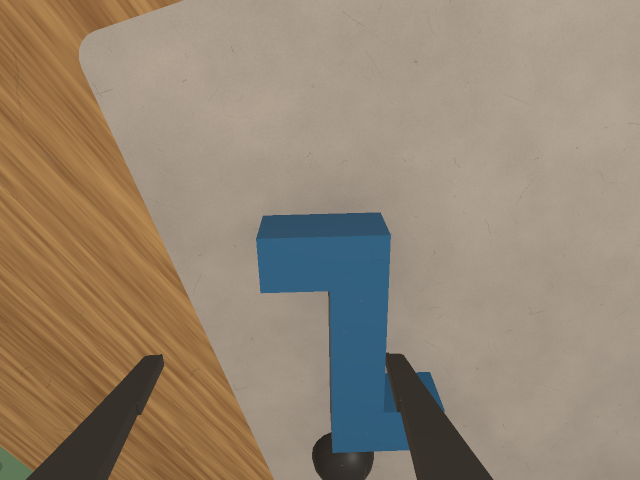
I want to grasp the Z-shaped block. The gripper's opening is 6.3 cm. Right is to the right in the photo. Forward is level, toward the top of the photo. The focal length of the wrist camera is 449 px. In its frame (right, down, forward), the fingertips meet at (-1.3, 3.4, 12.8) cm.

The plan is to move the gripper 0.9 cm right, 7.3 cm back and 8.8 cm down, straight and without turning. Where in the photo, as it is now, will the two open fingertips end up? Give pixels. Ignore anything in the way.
(249, 369) and (369, 368)

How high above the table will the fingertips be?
2.2 cm

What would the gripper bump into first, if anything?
The Z-shaped block
